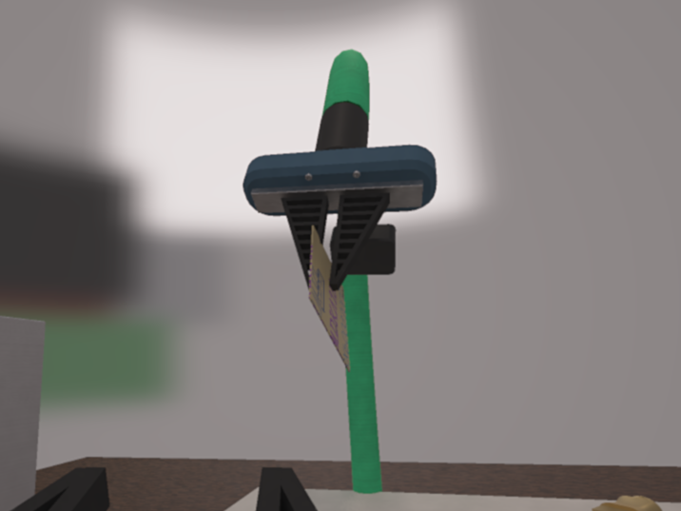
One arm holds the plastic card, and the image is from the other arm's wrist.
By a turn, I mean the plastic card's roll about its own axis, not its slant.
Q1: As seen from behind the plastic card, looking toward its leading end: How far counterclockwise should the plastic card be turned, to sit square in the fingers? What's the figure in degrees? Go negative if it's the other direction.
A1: 18
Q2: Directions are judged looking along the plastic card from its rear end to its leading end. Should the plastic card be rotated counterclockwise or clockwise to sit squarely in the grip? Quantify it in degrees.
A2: 18° counterclockwise
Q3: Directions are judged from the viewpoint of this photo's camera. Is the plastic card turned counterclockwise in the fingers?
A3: Yes
